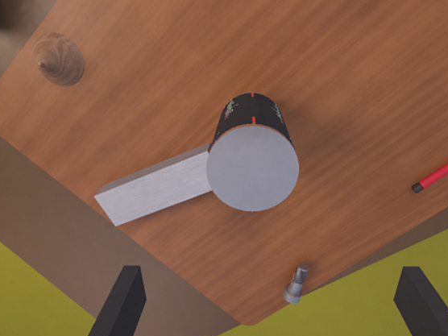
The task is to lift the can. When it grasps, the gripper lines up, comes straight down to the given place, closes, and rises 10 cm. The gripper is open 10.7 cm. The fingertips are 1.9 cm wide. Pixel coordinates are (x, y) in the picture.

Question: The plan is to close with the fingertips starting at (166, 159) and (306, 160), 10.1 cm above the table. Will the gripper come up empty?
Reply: No
